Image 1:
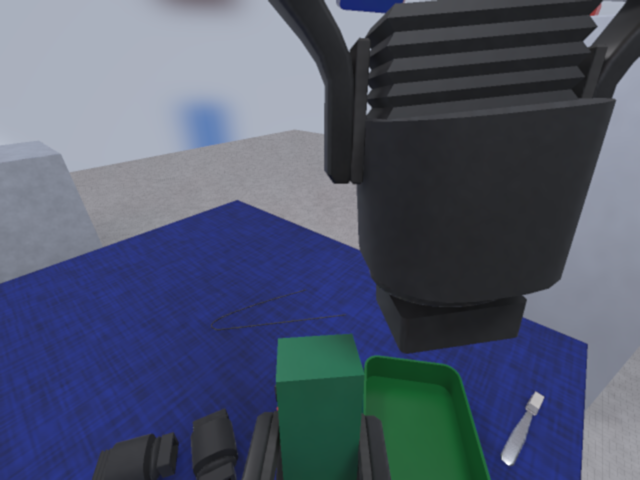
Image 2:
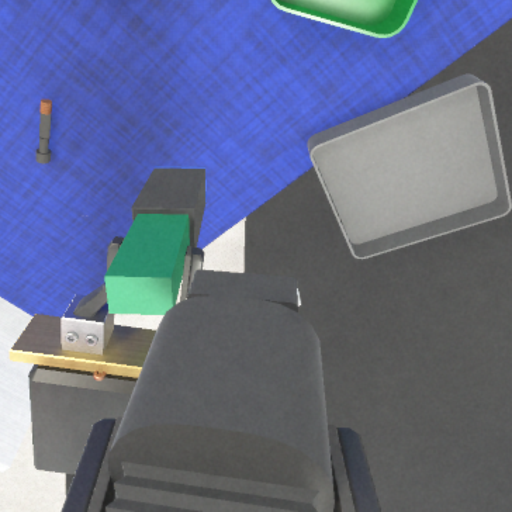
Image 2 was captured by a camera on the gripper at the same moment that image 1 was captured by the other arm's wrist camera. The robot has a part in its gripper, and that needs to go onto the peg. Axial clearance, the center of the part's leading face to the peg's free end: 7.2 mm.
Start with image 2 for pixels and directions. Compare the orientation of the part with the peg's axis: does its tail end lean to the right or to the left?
left

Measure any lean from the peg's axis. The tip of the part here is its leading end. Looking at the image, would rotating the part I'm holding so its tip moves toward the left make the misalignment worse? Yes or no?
No

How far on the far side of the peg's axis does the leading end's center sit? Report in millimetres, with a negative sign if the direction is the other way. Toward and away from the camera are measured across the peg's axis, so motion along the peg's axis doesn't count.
-10.1

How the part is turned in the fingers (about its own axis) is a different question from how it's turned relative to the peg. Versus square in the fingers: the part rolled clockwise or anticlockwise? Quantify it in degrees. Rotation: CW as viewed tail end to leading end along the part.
0°

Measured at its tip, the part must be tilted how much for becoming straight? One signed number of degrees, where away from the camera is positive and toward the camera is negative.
+4°

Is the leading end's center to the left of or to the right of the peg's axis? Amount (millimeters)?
right, 32.6 mm

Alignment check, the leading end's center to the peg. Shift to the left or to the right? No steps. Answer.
left

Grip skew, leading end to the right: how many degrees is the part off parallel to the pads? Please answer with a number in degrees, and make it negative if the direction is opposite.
5
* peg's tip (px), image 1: (318, 355)
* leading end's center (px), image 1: (438, 315)
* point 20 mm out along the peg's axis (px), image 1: (317, 289)
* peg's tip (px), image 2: (139, 296)
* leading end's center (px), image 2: (244, 304)
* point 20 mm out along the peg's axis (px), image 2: (121, 343)
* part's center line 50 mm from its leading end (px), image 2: (219, 489)
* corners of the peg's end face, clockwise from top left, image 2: (104, 276), (171, 277), (173, 315), (109, 313)
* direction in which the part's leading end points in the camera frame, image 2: [0.13, -0.41, 0.90]
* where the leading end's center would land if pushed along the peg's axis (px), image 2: (244, 288)
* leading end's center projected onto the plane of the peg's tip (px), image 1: (434, 336)

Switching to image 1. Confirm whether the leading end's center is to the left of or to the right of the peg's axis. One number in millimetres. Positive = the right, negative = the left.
30.4

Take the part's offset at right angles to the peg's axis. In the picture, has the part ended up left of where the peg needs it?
No
